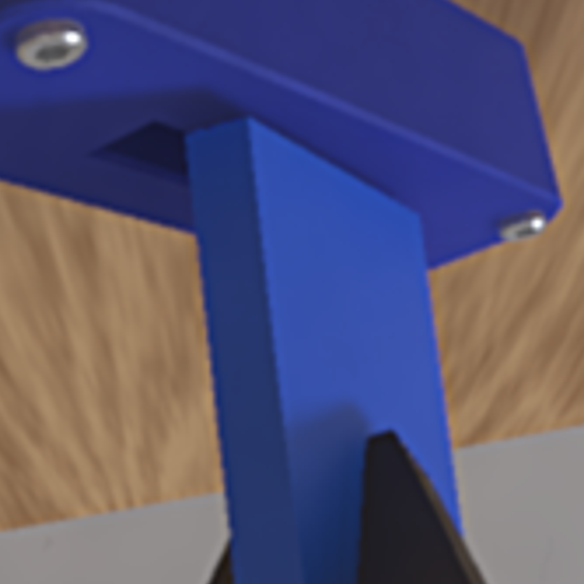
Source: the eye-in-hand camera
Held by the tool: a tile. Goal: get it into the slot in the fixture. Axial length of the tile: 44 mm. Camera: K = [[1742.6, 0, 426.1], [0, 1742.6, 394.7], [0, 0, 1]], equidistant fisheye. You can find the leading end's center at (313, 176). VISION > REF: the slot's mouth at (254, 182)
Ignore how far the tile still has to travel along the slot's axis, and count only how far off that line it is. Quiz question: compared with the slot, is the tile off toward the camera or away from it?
Toward it
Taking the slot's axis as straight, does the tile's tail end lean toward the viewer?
no
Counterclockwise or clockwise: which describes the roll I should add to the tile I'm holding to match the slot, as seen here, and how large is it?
Counterclockwise, 9°.
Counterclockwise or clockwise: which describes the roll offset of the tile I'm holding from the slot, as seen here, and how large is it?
Clockwise, 9°.
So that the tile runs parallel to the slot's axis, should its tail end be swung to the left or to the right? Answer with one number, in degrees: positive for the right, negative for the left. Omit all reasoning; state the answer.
4
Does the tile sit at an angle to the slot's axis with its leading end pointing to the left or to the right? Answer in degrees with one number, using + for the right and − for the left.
4
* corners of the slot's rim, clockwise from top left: (95, 153), (153, 124), (388, 208), (336, 230)
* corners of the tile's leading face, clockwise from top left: (185, 133), (248, 114), (419, 213), (365, 226)
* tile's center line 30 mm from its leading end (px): (352, 493)
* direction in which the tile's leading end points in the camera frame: [-0.13, -0.97, 0.18]
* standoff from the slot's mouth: 2.2 mm
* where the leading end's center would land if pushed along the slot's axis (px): (308, 155)
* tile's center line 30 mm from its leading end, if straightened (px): (376, 486)
